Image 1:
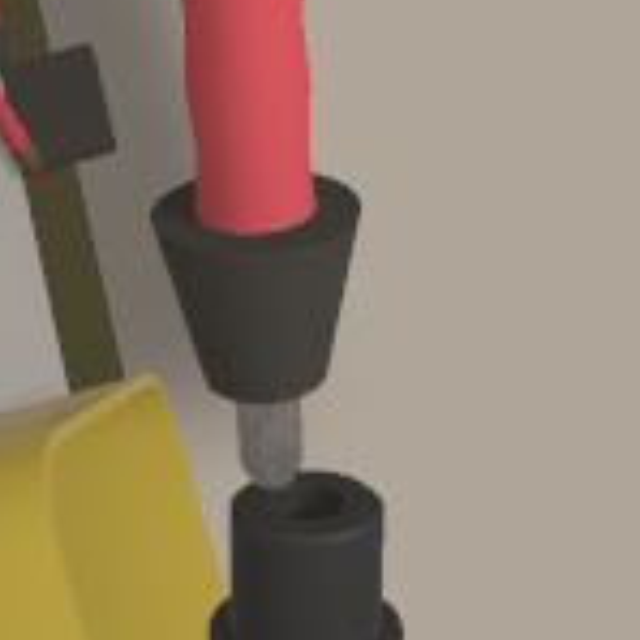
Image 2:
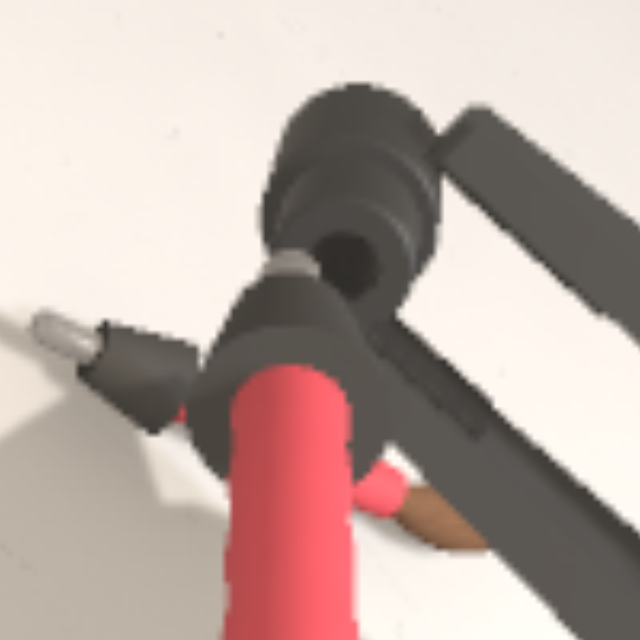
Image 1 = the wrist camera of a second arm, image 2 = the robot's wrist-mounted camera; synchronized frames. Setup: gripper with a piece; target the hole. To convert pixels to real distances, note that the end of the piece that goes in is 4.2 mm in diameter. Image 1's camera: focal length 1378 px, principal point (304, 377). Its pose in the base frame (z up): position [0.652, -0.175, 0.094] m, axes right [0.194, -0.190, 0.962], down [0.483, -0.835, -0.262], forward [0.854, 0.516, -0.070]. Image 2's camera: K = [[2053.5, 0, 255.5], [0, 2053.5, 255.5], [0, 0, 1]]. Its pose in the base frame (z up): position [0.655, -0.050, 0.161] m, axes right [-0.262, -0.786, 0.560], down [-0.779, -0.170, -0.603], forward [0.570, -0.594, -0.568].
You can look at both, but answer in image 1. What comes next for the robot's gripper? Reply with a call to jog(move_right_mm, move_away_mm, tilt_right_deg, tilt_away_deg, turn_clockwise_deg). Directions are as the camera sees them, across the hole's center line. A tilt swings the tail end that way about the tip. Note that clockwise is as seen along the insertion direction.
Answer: jog(2.2, -2.7, 3, 8, 0)
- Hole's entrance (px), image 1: (306, 501)
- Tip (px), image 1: (272, 477)
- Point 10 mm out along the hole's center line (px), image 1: (308, 355)
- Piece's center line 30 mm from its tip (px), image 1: (244, 22)
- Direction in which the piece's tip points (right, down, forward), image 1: [0.04, 0.86, 0.51]
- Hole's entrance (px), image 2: (342, 267)
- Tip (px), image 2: (289, 267)
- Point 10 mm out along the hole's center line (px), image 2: (333, 321)
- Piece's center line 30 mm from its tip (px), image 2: (290, 522)
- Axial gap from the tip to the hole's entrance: 0 mm
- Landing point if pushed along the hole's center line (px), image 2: (290, 265)
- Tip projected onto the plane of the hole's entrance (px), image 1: (272, 482)
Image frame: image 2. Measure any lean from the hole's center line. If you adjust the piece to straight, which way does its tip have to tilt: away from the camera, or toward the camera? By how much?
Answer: Away from the camera, 7 degrees
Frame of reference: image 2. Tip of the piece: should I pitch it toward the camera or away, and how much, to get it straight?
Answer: Away, 7°
